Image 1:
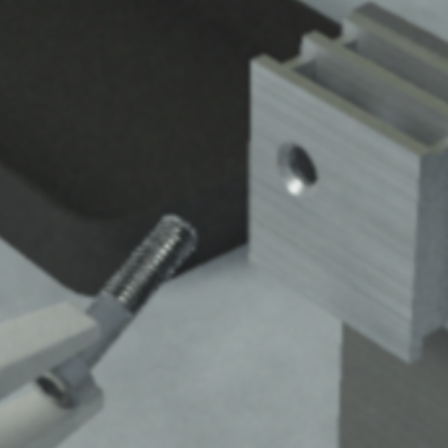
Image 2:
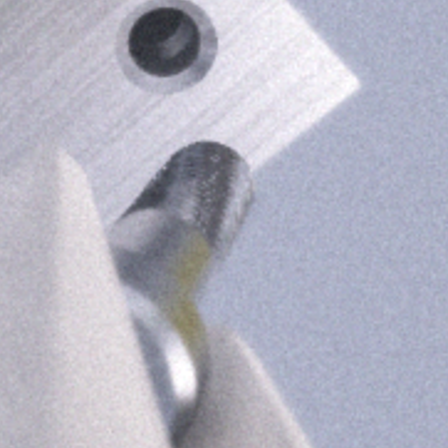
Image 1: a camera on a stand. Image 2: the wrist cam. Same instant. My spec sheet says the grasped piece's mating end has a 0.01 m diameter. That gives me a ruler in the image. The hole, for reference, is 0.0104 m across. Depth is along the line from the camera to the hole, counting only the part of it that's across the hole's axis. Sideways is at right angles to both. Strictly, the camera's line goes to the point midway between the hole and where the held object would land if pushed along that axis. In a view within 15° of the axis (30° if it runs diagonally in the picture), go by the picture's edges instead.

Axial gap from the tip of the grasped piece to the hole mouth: 39.9 mm
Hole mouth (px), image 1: [297, 169]
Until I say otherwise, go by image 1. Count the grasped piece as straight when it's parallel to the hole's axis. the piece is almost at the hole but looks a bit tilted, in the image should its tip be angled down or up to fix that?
its tip should be angled down.
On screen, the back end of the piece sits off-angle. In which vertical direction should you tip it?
Up
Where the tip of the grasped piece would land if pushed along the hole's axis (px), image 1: [307, 166]
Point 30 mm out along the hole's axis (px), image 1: [203, 217]
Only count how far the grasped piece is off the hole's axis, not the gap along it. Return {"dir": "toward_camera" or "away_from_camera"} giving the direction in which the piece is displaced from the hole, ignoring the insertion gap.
{"dir": "toward_camera"}
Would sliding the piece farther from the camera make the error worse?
No
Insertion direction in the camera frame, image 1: [0.75, -0.36, 0.55]
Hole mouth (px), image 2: [166, 46]
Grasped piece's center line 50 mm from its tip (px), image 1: [49, 387]
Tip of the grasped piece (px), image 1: [180, 230]
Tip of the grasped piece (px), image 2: [209, 183]
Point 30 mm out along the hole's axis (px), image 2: [202, 117]
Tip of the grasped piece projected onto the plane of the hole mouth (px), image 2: [159, 73]
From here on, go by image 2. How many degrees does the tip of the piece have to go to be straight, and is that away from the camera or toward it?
14°, toward the camera
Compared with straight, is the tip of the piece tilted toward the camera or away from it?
The tip is tilted 14° away from the camera.
